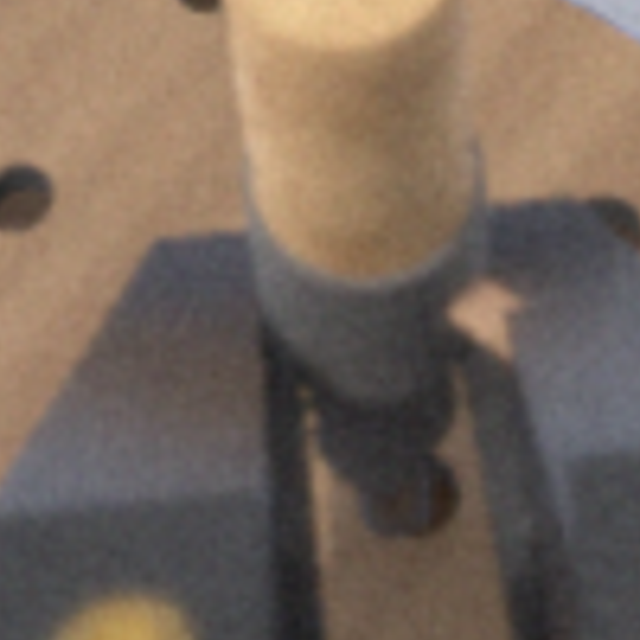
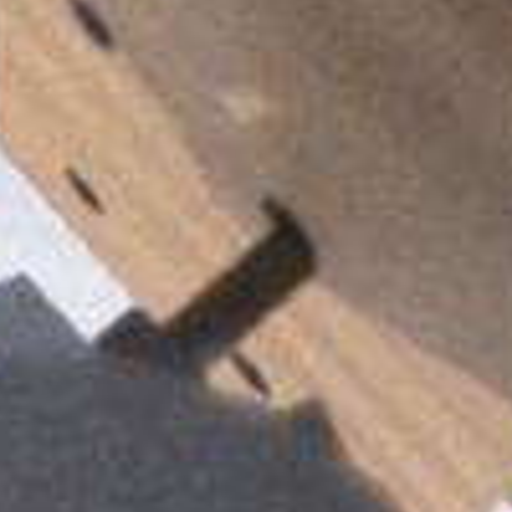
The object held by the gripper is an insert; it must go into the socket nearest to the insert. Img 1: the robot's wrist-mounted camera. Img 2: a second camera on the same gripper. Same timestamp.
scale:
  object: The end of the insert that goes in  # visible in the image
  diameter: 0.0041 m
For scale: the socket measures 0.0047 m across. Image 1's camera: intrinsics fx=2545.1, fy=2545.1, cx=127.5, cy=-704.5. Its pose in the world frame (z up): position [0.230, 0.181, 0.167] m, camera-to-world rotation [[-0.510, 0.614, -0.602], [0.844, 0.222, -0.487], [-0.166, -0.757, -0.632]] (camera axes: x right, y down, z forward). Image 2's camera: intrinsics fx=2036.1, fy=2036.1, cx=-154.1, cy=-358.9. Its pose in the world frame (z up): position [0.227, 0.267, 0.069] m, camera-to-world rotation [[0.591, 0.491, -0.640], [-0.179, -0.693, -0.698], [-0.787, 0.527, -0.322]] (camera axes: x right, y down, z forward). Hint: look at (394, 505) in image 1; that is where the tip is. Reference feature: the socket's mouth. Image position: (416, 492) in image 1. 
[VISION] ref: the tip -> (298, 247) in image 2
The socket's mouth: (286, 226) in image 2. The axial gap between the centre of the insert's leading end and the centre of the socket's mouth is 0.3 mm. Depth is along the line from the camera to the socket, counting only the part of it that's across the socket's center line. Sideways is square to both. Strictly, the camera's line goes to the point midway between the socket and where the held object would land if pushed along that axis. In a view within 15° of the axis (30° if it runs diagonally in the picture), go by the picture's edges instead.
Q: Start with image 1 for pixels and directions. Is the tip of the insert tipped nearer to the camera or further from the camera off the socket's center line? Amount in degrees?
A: 5° further
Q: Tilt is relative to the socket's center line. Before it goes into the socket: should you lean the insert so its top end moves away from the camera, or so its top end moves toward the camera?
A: away
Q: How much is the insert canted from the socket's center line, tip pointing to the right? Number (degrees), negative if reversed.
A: -3
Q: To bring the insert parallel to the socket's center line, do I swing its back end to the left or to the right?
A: left
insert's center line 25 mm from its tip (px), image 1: (375, 309)
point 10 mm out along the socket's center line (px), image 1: (399, 406)
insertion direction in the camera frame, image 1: [0.17, 0.76, 0.63]
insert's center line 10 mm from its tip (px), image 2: (192, 340)
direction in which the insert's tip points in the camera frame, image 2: [0.78, -0.48, 0.40]
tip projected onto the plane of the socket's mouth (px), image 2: (301, 245)
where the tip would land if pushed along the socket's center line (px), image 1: (394, 507)
